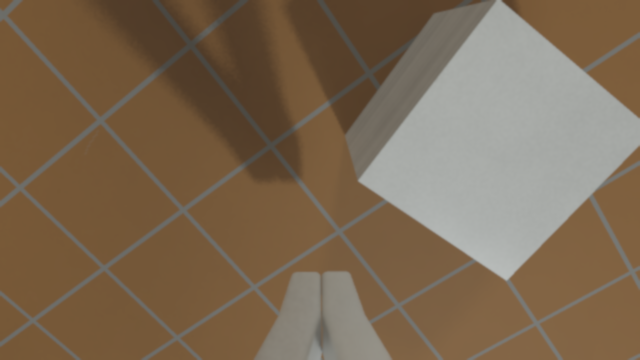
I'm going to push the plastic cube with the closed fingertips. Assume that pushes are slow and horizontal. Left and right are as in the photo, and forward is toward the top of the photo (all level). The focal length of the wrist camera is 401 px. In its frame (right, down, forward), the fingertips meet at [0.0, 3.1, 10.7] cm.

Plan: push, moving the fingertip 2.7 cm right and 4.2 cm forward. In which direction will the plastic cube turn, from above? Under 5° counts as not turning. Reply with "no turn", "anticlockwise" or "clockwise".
clockwise

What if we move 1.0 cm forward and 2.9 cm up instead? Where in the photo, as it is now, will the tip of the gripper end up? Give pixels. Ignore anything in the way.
[322, 341]

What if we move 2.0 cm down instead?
[320, 256]

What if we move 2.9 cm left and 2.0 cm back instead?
[220, 354]

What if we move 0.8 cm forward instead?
[321, 266]

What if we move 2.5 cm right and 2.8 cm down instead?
[395, 243]

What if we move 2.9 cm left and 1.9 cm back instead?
[218, 353]

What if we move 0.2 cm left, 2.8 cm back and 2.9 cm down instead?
[314, 312]
